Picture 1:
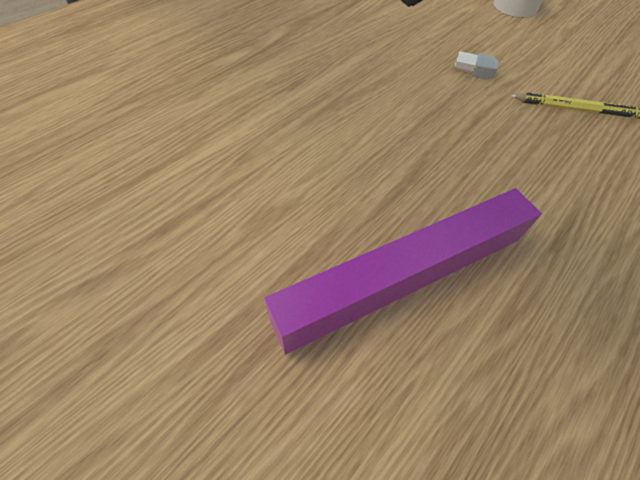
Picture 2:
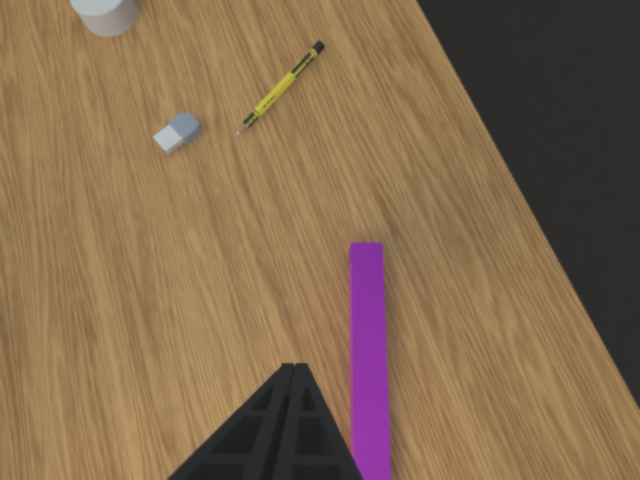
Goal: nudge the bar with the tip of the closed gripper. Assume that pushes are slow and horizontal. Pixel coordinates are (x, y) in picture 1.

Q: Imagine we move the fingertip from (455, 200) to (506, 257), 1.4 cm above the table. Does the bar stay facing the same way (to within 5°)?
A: No.
